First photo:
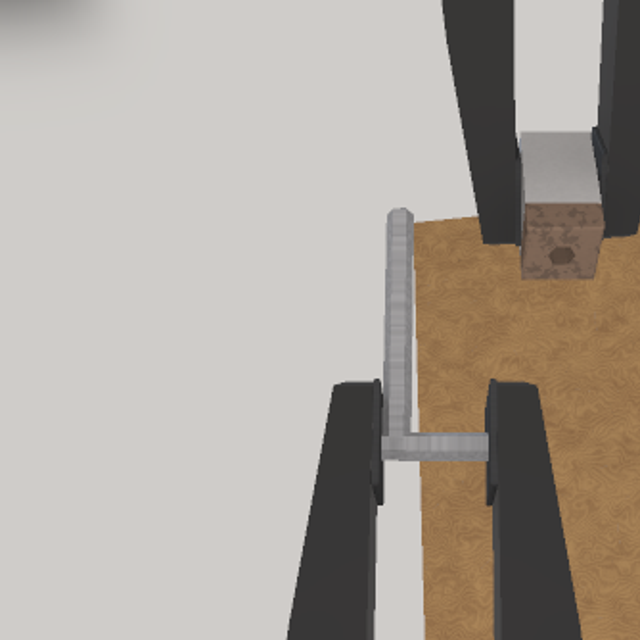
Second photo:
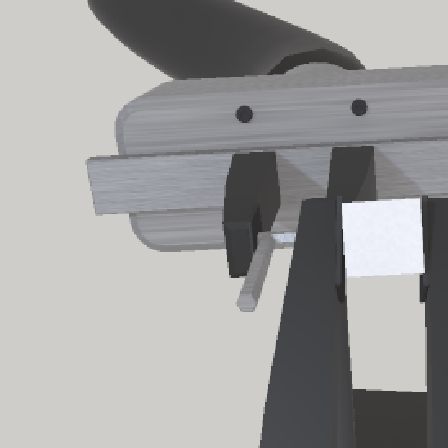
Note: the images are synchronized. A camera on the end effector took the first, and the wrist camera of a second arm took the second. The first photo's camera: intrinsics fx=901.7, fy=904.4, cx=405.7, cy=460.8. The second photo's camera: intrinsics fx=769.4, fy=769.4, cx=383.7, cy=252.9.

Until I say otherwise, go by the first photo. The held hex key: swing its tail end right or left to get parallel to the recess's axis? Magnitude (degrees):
Right, 1 degree

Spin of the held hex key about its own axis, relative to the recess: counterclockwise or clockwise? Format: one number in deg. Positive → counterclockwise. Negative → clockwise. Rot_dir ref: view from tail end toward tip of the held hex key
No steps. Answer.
0

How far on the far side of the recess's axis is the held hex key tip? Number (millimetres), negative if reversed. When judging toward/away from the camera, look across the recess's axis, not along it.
-12

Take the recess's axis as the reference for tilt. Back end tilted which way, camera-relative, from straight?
Away from the camera.

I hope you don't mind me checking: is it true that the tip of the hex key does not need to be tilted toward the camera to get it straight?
Yes
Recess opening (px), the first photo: (561, 255)
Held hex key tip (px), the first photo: (400, 213)
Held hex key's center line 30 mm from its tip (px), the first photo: (397, 404)
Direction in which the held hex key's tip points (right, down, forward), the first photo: [0.01, -0.96, 0.26]
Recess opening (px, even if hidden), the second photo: (380, 238)
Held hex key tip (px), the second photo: (246, 304)
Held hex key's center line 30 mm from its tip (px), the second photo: (264, 249)
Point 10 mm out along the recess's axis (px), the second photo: (380, 238)
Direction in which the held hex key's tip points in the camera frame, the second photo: [0.03, 0.34, -0.94]
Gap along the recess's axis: 2 mm
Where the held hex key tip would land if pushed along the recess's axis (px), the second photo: (244, 305)
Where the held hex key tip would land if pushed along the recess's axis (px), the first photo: (400, 202)

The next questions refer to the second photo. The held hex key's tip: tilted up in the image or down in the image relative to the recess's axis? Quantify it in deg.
Down, 19 degrees

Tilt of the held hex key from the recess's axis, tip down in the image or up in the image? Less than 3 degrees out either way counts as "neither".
Down
